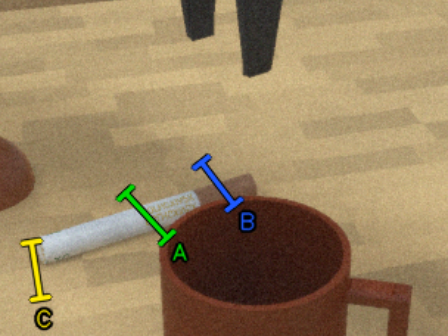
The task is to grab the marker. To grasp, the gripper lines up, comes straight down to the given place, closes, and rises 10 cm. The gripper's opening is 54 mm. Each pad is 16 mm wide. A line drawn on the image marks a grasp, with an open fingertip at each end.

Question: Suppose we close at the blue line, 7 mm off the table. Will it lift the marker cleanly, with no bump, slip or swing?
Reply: Yes
